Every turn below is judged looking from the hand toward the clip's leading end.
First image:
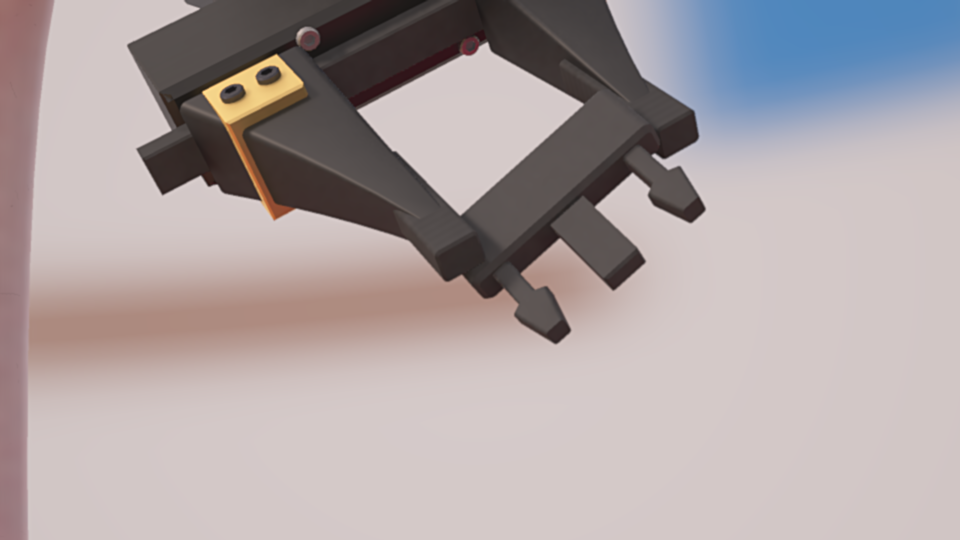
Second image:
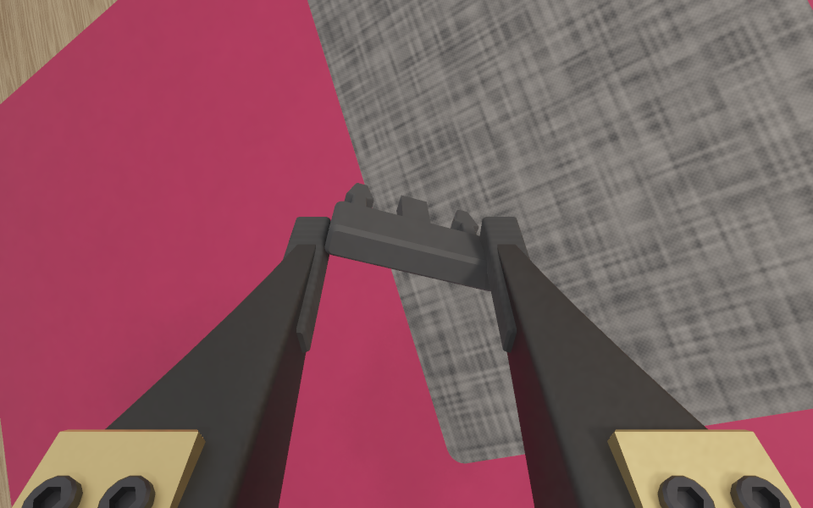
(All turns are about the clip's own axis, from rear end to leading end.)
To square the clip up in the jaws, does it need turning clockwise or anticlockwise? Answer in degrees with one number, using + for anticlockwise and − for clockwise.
17
